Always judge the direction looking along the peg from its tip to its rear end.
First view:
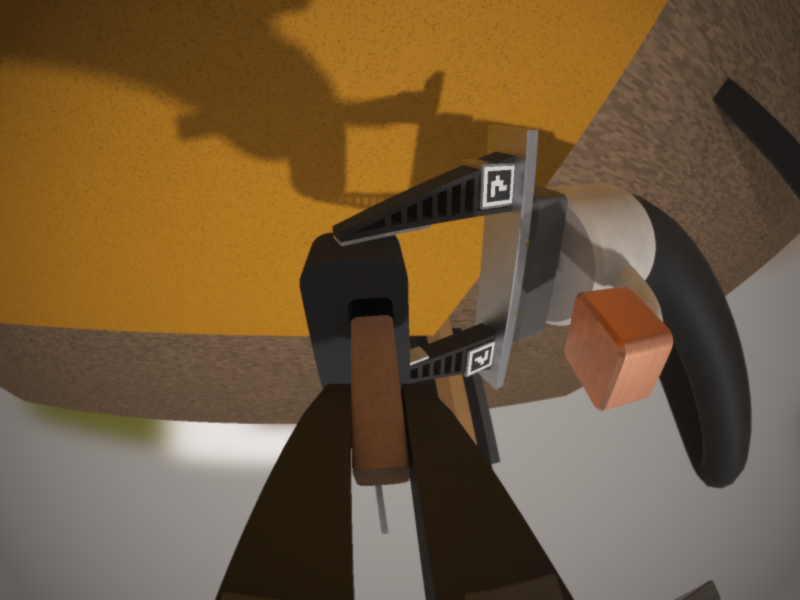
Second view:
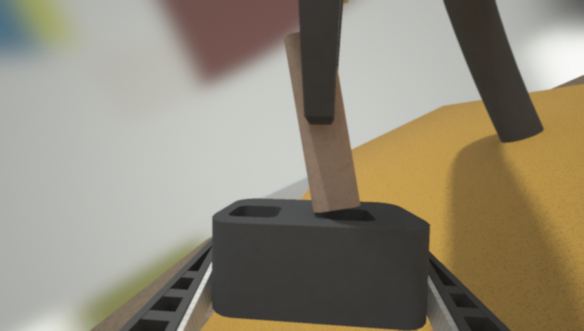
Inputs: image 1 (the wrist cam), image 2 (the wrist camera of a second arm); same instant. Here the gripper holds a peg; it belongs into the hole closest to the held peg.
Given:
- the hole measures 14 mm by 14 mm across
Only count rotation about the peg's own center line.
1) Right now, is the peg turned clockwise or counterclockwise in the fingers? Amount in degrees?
clockwise, 6 degrees
